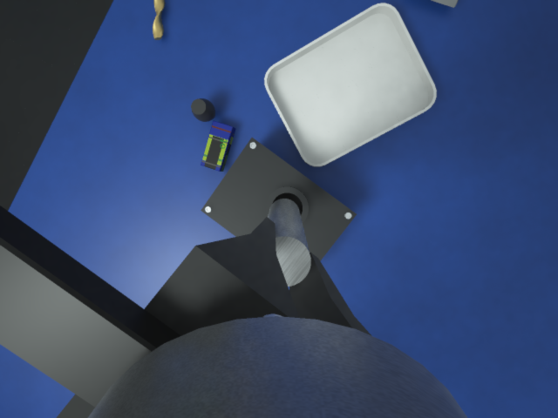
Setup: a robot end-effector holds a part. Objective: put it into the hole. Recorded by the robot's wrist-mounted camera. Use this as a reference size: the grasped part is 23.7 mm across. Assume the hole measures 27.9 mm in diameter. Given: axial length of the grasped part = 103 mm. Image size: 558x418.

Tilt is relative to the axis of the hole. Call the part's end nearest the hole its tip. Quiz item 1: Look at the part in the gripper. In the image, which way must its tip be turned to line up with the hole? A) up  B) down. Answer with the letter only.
B
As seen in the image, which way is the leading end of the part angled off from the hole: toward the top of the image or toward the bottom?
top
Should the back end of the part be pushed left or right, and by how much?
Left, 4°
